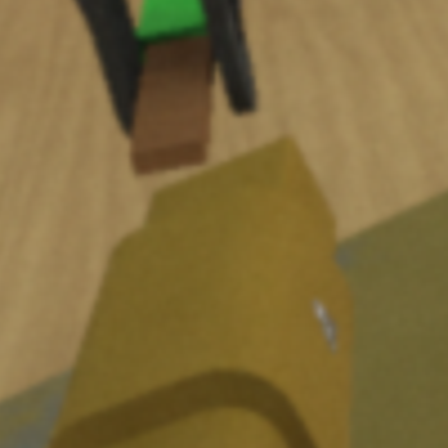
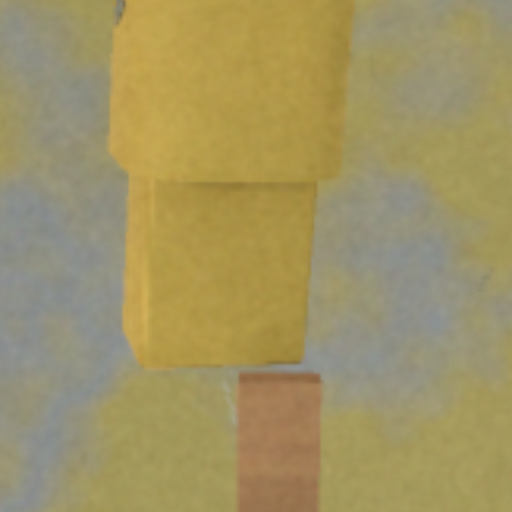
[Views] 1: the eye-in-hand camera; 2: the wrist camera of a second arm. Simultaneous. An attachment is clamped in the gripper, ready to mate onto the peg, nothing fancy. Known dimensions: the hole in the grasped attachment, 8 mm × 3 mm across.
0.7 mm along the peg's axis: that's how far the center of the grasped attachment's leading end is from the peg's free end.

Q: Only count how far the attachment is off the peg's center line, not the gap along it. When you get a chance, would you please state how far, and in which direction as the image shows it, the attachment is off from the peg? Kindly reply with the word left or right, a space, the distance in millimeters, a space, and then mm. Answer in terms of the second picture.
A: left 7 mm
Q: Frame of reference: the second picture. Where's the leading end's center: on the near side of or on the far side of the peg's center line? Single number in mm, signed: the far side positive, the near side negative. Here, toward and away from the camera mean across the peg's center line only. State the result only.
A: 6
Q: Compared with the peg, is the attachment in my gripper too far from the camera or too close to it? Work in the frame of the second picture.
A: It's too far from the camera.
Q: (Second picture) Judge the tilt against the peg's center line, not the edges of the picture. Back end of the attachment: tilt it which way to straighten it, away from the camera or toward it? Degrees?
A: Away from the camera, 2°
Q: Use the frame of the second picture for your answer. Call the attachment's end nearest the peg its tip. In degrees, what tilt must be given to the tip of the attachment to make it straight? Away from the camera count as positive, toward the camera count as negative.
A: -2°
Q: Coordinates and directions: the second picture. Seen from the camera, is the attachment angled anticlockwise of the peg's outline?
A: Yes
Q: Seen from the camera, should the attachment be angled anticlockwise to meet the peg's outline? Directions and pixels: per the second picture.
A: No
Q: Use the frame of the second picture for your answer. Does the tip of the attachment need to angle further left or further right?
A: Further right
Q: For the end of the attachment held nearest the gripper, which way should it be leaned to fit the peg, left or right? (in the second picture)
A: left
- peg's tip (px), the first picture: [168, 158]
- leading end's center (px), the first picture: [244, 208]
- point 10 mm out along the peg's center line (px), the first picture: [162, 201]
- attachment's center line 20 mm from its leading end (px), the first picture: [228, 298]
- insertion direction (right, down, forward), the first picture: [0.09, -0.32, 0.94]
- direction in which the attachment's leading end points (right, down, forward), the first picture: [0.15, -0.29, 0.95]
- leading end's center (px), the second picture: [210, 347]
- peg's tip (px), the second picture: [279, 377]
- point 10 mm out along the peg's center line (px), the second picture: [281, 273]
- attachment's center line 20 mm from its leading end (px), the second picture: [222, 147]
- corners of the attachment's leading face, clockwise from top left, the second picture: [120, 330], [273, 326], [305, 365], [140, 370]
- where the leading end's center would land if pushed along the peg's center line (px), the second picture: [210, 354]
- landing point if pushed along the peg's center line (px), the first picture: [244, 205]
